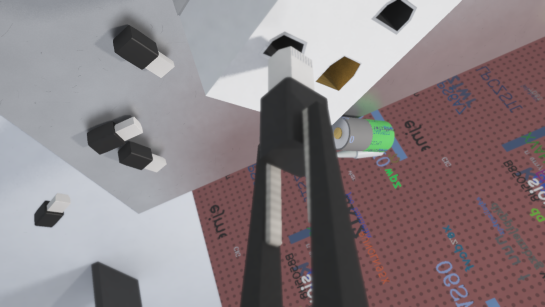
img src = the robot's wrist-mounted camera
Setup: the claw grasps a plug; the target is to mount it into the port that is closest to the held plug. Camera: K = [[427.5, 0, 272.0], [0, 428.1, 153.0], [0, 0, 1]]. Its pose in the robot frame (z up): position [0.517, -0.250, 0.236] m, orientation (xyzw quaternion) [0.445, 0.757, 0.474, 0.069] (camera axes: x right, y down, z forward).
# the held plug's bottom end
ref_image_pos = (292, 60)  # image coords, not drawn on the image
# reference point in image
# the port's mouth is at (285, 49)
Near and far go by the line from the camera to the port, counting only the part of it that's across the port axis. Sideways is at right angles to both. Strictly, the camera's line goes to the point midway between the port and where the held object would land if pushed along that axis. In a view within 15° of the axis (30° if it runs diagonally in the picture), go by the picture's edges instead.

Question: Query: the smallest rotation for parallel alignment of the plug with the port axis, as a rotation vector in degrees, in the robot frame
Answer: [-14, -12, 0]
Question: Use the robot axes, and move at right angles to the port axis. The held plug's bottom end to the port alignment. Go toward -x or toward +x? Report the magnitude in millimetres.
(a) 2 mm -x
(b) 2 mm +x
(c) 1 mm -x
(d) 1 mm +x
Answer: d
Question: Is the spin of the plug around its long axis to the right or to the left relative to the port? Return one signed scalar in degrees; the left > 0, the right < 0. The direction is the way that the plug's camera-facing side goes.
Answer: 0
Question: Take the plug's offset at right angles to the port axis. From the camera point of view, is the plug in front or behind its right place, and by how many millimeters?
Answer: In front, 2 mm
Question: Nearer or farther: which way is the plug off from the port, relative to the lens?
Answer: Nearer
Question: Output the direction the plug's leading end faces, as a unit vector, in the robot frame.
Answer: [-0.21, 0.24, -0.95]
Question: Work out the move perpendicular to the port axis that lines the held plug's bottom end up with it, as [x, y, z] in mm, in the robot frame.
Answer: [1.1, 1.3, 0.0]
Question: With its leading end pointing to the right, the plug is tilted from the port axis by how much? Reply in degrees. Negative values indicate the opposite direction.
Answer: 18
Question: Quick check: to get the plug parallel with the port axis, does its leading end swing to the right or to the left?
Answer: left
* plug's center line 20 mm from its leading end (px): (294, 108)
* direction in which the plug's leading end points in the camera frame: [0.00, -0.83, 0.55]
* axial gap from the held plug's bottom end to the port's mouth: 7 mm
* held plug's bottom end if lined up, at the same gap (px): (293, 64)
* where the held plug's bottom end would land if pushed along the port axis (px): (284, 45)
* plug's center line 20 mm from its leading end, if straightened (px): (315, 104)
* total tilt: 19 degrees
